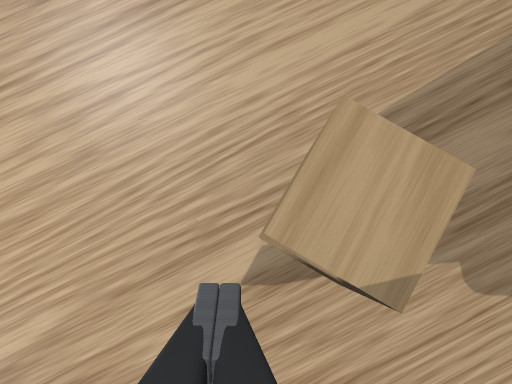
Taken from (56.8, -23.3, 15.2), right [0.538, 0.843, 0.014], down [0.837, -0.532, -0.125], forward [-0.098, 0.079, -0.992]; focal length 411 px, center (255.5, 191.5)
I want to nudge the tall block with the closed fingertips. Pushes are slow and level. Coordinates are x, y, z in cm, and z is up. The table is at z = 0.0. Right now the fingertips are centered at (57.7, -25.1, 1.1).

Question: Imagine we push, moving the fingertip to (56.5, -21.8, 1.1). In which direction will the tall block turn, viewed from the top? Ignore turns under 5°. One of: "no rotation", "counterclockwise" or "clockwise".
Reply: clockwise

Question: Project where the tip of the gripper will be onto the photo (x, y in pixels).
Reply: (283, 214)

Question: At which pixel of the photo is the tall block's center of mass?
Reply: (339, 212)

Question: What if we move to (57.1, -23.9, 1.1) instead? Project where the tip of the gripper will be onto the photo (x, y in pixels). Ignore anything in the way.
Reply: (241, 261)

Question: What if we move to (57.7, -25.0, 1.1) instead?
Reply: (222, 294)
